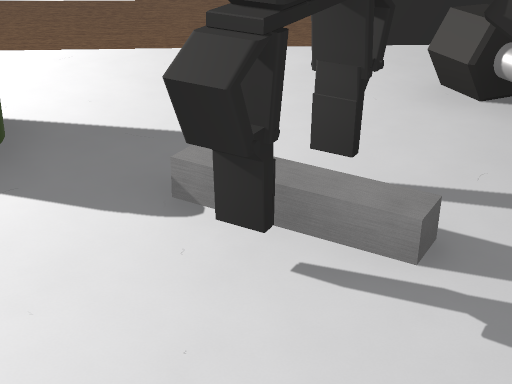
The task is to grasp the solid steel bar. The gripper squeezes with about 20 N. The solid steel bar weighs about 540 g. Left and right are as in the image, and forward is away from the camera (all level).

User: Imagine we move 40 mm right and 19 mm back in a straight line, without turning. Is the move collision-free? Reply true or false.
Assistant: true
